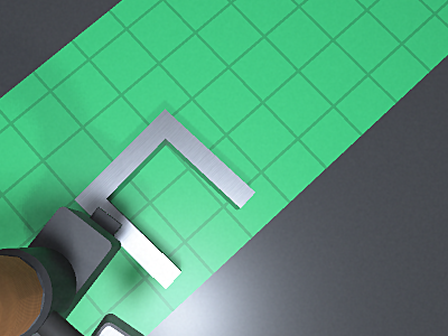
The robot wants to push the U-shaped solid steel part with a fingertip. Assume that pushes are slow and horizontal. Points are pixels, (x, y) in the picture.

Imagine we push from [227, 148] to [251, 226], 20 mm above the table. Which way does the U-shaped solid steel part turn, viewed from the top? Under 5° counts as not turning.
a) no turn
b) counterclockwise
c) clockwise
c
